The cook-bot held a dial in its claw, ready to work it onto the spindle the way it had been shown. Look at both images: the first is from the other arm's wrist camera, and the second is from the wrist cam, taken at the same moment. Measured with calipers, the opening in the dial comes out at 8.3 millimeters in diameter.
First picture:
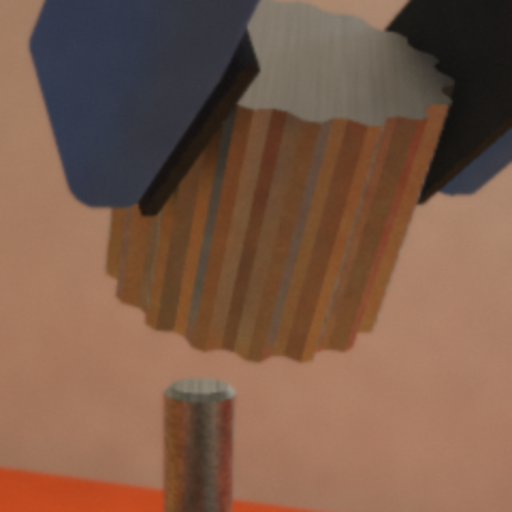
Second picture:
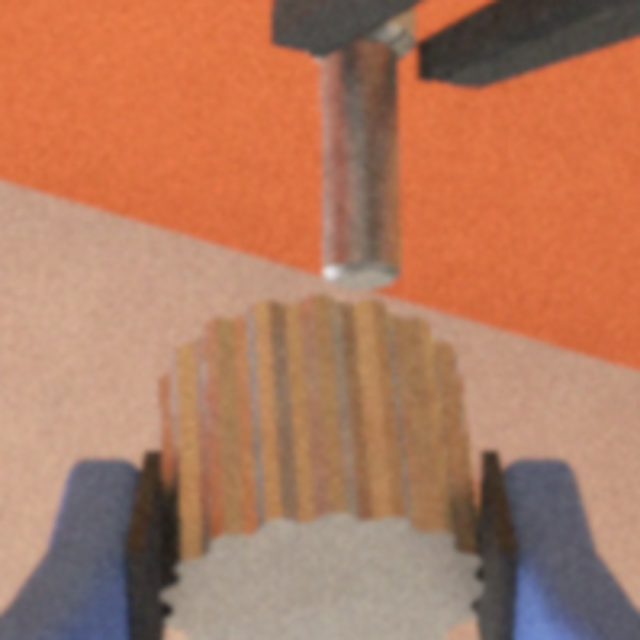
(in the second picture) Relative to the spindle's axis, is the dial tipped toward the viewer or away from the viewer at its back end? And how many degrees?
22.8 deg toward
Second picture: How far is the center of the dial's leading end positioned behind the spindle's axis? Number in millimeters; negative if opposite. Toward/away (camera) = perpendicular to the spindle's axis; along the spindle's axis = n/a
0.2
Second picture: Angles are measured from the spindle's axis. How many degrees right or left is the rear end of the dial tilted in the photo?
3.3° right.
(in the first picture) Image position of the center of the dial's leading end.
[243, 280]
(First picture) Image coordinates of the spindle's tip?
[199, 385]
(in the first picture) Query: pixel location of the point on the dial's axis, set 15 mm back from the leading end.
[272, 146]
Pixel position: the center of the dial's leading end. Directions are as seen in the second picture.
[309, 389]
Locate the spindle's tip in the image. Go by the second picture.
[362, 280]
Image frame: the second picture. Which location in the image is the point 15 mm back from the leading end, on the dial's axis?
[318, 517]
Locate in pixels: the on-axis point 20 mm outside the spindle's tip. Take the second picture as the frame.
[365, 476]
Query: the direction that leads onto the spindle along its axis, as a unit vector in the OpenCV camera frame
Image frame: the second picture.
[-0.01, -0.98, 0.18]
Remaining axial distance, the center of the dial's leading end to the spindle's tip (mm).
11.1 mm
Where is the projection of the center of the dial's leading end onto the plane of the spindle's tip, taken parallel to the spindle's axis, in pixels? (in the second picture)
[308, 281]
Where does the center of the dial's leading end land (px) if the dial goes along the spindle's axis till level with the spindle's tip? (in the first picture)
[240, 379]
